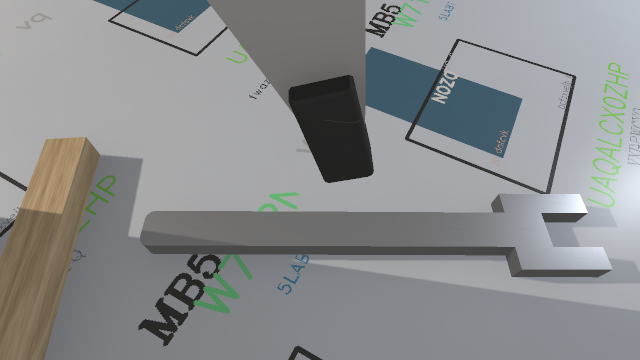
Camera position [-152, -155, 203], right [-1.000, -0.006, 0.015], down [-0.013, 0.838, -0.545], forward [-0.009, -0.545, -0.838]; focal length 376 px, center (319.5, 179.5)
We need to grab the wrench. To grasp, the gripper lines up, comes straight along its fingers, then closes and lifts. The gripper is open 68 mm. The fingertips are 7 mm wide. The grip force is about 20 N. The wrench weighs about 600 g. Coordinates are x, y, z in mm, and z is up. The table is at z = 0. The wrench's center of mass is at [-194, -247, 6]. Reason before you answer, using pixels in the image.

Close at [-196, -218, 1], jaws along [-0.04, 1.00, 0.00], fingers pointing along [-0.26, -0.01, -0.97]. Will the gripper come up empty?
Open fingertips: [388, 230] and [406, 355]
Their height above the table: 1 mm
Way in: a finger hits the wrench at [377, 212].
Answer: Yes.
